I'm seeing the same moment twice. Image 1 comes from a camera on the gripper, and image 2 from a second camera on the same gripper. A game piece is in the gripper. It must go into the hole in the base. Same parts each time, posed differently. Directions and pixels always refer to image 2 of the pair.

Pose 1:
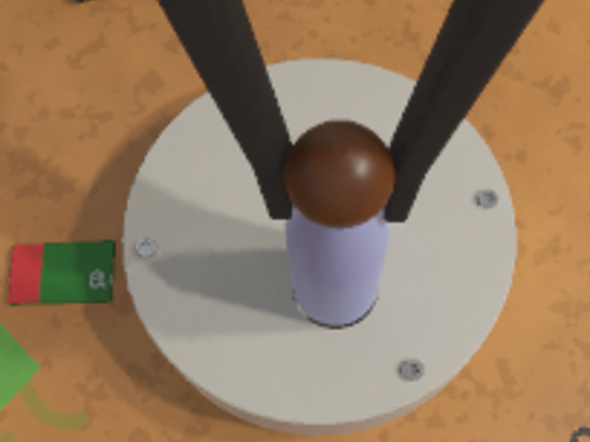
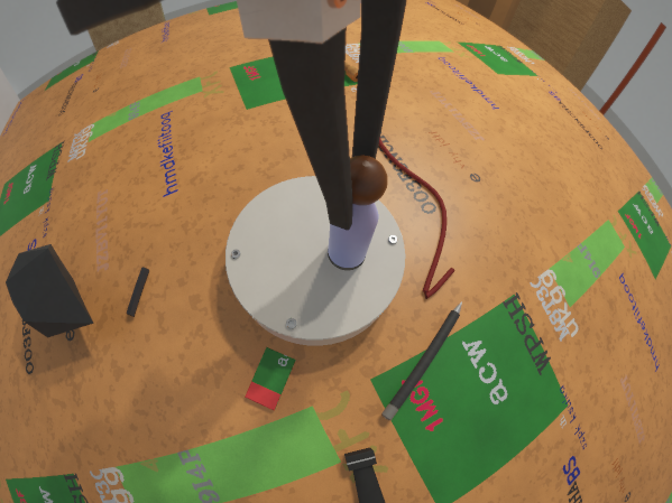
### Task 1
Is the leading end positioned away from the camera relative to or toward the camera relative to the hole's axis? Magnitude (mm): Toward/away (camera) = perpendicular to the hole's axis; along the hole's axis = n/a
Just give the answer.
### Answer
0 mm
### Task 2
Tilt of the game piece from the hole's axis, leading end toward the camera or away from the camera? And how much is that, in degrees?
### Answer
0°
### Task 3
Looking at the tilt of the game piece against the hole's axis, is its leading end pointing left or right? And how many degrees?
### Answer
0°
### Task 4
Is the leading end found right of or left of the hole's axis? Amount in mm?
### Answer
0 mm
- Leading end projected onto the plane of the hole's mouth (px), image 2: (346, 252)
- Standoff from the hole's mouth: 3 mm

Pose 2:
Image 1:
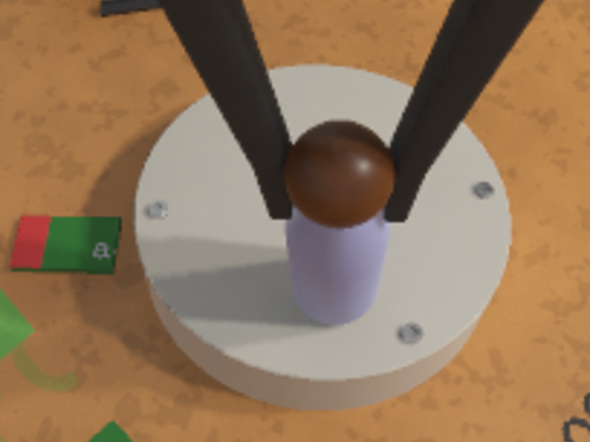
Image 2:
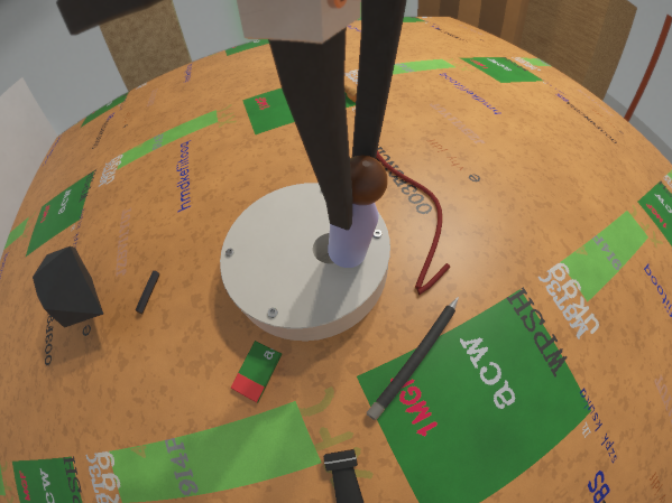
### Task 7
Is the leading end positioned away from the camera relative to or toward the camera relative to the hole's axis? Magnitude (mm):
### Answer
Toward, 7 mm
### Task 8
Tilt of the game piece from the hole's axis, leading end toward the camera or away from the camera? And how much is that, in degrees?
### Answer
Away, 8°
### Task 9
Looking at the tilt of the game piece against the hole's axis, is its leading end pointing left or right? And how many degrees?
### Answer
Left, 7°
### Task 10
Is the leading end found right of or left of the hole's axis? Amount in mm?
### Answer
Right, 10 mm
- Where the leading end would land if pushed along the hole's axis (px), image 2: (347, 254)
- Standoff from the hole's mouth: 5 mm

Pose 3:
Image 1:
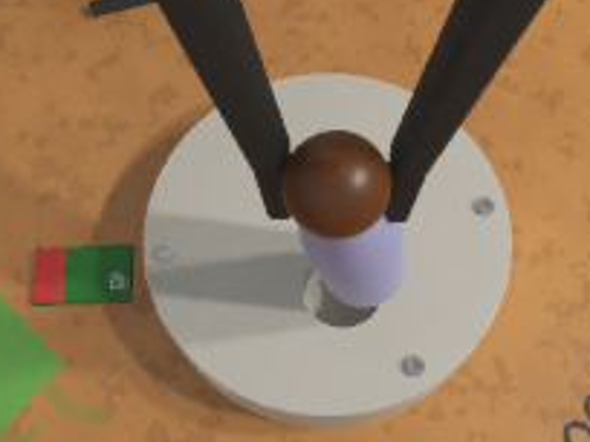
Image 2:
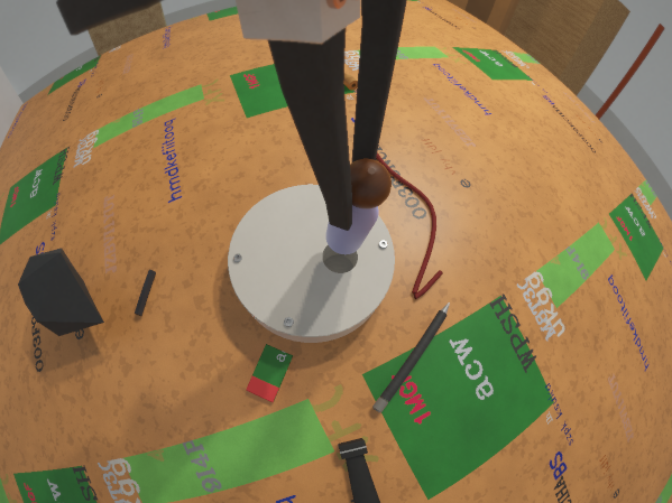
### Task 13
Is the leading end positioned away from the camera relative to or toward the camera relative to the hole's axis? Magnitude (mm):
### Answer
Away, 6 mm
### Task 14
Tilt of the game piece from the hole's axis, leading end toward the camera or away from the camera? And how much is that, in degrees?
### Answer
Away, 9°
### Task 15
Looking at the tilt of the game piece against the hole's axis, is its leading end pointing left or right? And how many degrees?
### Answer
Left, 4°
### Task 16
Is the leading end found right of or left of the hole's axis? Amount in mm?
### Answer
Right, 1 mm
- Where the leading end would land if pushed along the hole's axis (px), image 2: (342, 249)
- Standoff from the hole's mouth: 18 mm
